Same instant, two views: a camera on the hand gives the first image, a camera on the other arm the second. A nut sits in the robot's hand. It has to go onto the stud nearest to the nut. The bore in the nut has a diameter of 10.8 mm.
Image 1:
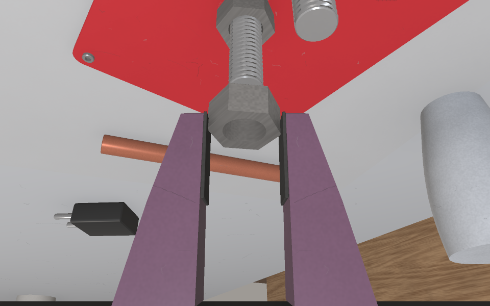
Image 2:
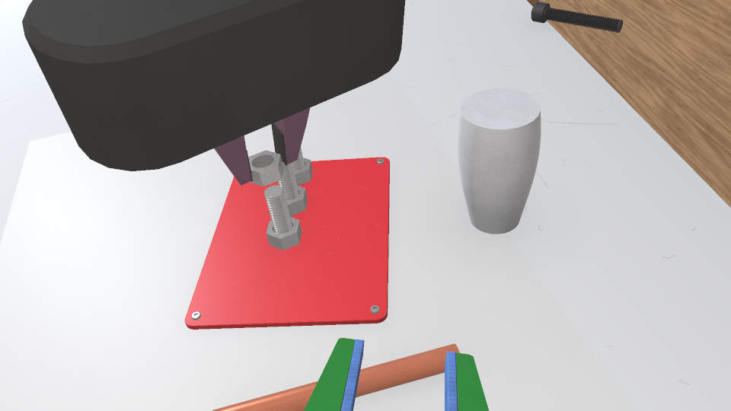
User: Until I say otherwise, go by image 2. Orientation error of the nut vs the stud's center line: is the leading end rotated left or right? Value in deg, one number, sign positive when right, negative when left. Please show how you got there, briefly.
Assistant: Leading end at (266, 175)
10 mm back along its center line: (262, 158)
If it were straight, that would be at (262, 158)
The difference has a component of 0.4 px left
At about 2.13 px/mm, that's 0.4 / 2.13 = 0.2 mm
Its back end leans asin(0.2 / 10) = 1° that way, so its leading end points right
Answer: +1
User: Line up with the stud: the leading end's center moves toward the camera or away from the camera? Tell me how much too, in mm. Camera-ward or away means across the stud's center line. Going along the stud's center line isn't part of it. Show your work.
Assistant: Image 2: leading end at (266, 175), stud at (273, 191)
Image 1: leading end at (244, 104), stud at (245, 88)
Let g be the gap along the axis, d the offset away from image 2's camera, and s the offset to the right in image 2
s ≈ -1.3 mm
In image 2 it looks 8.2 mm out along the axis: 0.8 g + 0.6 d = 8.2
In image 1 it looks 4.0 mm out along the axis: 0.76 g - 0.61 d + 0.21 s = 4.0
Solving: g = 8.0 mm, d = 3.0 mm
Answer: 3.0 mm toward
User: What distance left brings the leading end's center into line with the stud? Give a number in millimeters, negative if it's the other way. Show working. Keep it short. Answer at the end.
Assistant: Leading end at (266, 175), stud at (273, 191)
Gap along the axis ≈ 8.0 mm
Pushed straight on, it lands at (270, 188)
Its miss has a component of 2.6 px left
Scale that way ≈ 2.05 px/mm
Offset = 2.6 / 2.05 = 1.3 mm
Answer: -1.3
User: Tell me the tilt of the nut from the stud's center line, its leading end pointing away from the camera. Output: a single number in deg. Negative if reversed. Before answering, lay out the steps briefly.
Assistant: If it were straight, the nut would be seen about 55° from end-on
It's seen about 56° from end-on
Its back end leans 56 - 55 = 1° away from the camera, so its leading end points toward the camera
Answer: -1
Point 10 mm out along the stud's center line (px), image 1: (245, 118)
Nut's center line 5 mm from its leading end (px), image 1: (244, 120)
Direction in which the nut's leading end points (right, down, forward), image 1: [0.02, -0.86, 0.51]
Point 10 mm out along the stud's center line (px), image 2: (269, 174)
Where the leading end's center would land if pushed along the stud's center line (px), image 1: (244, 81)
